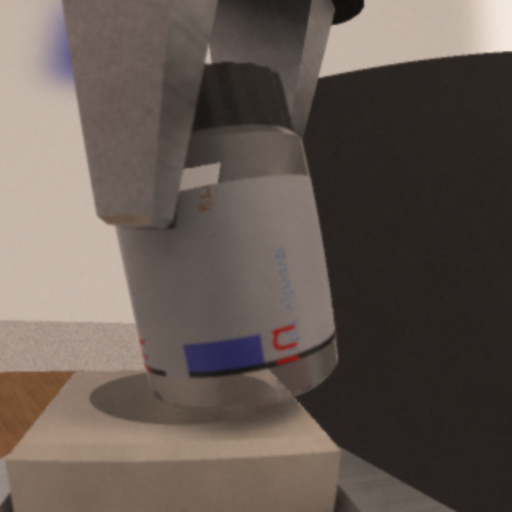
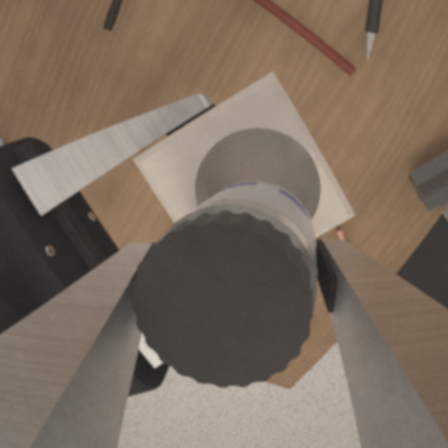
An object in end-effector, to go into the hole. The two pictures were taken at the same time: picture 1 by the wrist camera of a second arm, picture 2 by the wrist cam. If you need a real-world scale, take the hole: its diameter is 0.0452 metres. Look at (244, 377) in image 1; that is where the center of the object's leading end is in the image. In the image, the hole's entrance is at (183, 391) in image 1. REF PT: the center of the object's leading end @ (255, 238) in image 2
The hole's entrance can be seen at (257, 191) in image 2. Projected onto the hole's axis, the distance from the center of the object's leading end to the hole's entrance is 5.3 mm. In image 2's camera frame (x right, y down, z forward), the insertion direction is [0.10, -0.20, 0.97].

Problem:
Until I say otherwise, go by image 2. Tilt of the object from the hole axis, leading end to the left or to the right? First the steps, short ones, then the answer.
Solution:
Leading end at (255, 238)
50 mm back along its center line: (228, 291)
If it were straight, that would be at (251, 315)
The difference has a component of 23.7 px to the left
At about 4.15 px/mm, that's 23.7 / 4.15 = 5.7 mm
Its rear end leans asin(5.7 / 50) = 7° that way, so its leading end points to the right
So: right

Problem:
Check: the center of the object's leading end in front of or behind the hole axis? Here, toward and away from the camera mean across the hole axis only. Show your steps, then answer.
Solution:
Image 2: leading end at (255, 238), hole at (257, 191)
Image 1: leading end at (244, 377), hole at (183, 391)
Let g be the gap along the axis, d the offset away from image 2's camera, and s the offset to the right in image 2
s ≈ 0.1 mm
In image 2 it looks 16.8 mm out along the axis: 0.27 g + 0.96 d = 16.8
In image 1 it looks 2.7 mm out along the axis: 0.96 g - 0.15 d + 0.24 s = 2.7
Solving: g = 5.3 mm, d = 16.0 mm
So: behind

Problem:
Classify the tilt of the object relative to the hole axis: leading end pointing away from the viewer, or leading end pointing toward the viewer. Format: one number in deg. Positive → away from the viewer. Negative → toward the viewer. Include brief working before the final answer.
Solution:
Leading end at (255, 238)
50 mm back along its center line: (228, 291)
If it were straight, that would be at (251, 315)
The difference has a component of 21.6 px toward the viewer
At about 3.47 px/mm, that's 21.6 / 3.47 = 6.2 mm
Its rear end leans asin(6.2 / 50) = 7° that way, so its leading end points away from the viewer
So: 7

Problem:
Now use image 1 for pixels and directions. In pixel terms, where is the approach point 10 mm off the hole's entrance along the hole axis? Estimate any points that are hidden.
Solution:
(182, 351)

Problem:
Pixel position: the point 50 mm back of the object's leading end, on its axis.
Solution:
(201, 151)

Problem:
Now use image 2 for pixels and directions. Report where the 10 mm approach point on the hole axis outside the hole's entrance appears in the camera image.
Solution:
(257, 199)

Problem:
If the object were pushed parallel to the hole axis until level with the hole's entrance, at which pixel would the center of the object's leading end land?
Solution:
(255, 233)

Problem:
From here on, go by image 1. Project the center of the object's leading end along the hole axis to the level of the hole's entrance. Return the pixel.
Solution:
(244, 400)

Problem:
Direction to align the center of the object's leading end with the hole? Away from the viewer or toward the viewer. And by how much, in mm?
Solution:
away, 7.4 mm

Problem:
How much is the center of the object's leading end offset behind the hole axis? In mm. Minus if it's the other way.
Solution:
-7.4
